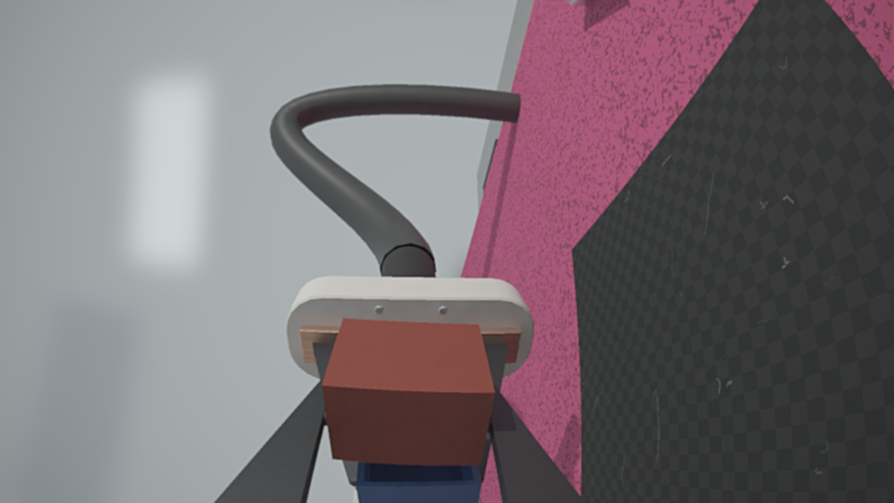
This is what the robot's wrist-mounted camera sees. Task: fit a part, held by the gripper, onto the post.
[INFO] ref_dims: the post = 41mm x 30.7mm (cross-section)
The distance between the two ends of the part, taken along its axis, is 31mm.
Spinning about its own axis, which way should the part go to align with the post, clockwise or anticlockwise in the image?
It should go anticlockwise.
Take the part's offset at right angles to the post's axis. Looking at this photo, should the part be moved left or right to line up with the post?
It should be moved right.
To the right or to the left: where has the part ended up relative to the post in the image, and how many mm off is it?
To the left, 4 mm
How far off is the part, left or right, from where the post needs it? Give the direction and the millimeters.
4 mm left
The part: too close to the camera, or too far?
Too far
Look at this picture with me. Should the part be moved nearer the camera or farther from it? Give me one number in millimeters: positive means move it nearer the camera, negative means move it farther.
+2 mm
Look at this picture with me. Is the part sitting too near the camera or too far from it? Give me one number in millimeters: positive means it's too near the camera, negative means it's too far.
-2 mm
